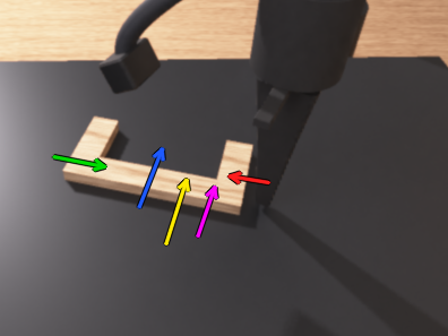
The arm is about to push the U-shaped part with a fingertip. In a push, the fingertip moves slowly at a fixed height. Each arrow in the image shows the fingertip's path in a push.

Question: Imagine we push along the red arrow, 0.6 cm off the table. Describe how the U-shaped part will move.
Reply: It slides along with almost no turn.
